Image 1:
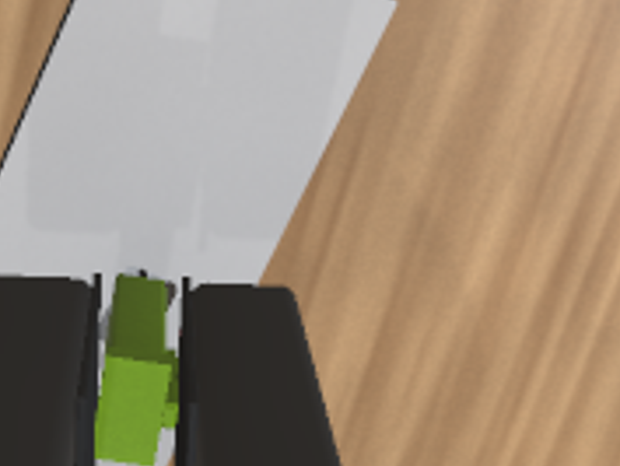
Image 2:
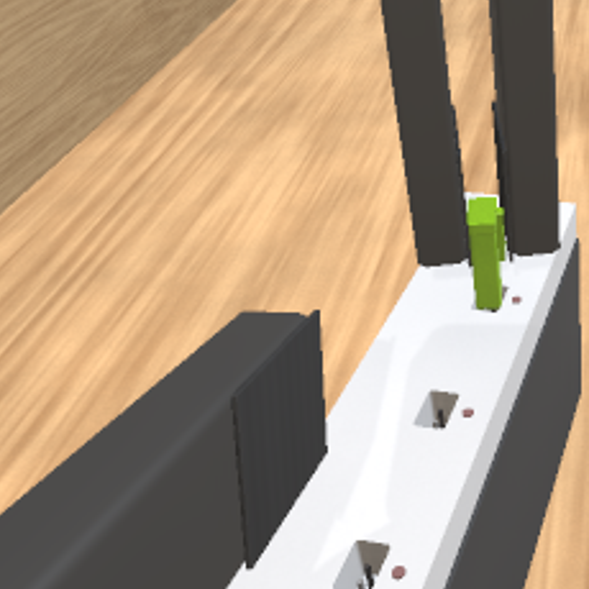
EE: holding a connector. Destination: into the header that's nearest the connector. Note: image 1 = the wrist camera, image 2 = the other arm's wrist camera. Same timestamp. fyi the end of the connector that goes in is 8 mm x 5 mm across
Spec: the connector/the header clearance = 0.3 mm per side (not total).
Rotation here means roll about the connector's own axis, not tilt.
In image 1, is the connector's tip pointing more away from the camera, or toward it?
Away
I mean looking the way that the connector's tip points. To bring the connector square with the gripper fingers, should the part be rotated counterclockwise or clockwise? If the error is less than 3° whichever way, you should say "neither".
Counterclockwise
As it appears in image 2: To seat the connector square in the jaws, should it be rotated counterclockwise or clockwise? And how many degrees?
6.7° counterclockwise
